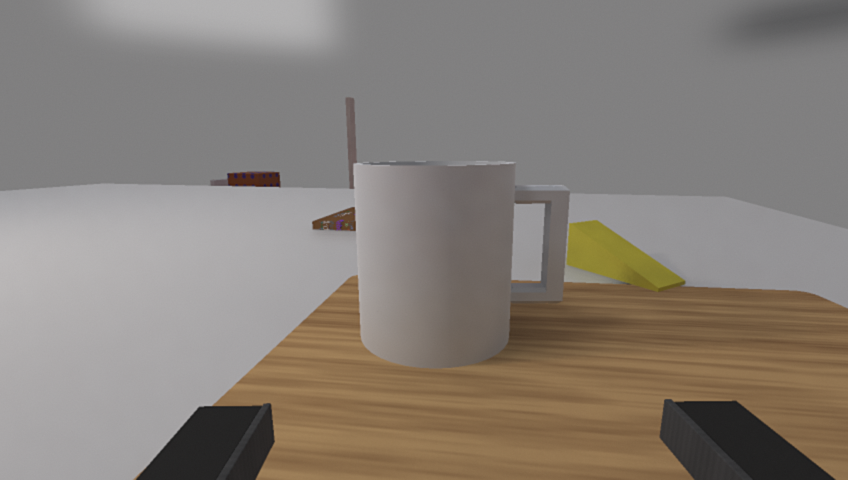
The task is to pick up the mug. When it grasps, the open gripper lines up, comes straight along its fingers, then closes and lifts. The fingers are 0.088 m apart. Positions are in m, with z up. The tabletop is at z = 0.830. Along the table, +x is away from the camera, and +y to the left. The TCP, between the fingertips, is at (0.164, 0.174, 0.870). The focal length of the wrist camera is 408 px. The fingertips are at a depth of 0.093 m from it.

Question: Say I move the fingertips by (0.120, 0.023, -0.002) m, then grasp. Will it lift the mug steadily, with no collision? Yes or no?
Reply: No
